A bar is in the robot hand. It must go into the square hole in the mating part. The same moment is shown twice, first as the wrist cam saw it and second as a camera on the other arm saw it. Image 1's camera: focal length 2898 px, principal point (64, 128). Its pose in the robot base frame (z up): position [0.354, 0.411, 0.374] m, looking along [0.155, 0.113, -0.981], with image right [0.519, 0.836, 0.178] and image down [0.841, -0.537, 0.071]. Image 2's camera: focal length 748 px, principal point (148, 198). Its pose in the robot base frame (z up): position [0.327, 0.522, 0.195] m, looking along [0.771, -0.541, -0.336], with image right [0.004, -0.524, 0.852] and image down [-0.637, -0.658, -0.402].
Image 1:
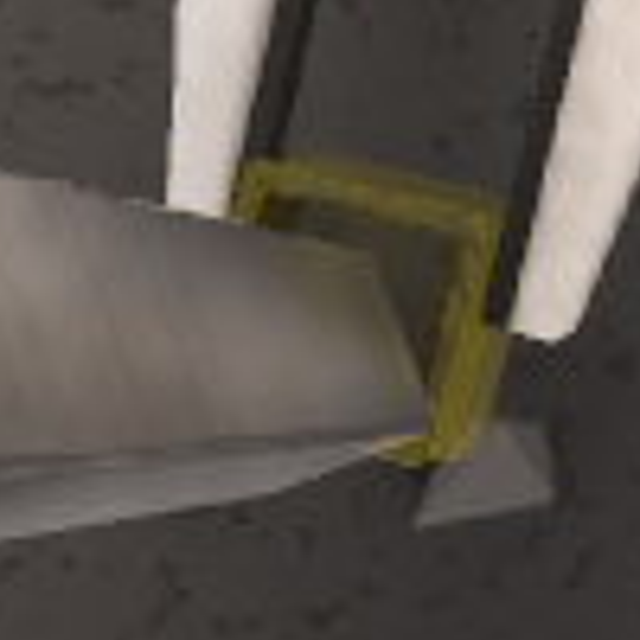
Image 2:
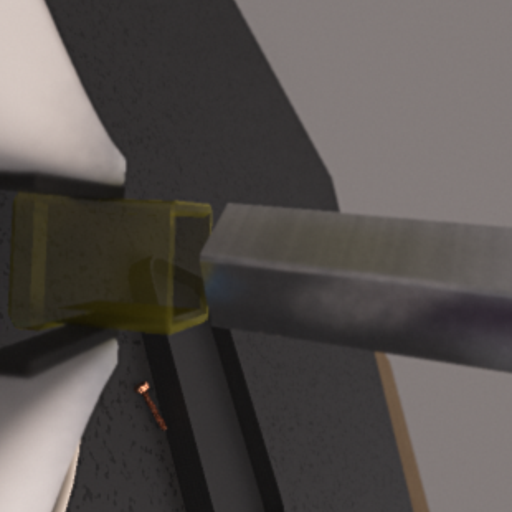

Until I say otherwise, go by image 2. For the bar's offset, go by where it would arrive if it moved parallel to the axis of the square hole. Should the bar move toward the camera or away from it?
toward

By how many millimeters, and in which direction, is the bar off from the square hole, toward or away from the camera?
5 mm away from the camera

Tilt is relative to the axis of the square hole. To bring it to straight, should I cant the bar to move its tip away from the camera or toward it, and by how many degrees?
Tip toward the camera, 2°

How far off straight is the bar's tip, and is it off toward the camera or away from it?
2°, away from the camera
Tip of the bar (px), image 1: (313, 372)
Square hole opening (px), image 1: (332, 312)
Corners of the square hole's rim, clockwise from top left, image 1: (262, 191), (454, 242), (403, 435), (213, 381)
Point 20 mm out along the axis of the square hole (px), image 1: (288, 321)
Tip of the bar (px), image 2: (220, 263)
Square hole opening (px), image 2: (192, 265)
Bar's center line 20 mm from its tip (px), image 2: (345, 278)
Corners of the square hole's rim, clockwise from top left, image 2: (178, 215), (208, 217), (205, 309), (173, 319)
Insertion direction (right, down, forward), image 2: [-0.93, -0.03, 0.37]
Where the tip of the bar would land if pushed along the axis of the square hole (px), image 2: (201, 262)
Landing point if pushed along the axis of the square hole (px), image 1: (320, 369)

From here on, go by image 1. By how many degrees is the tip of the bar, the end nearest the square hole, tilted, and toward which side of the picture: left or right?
2° to the right

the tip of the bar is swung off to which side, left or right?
right

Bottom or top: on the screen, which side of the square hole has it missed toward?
bottom

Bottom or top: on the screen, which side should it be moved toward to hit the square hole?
top
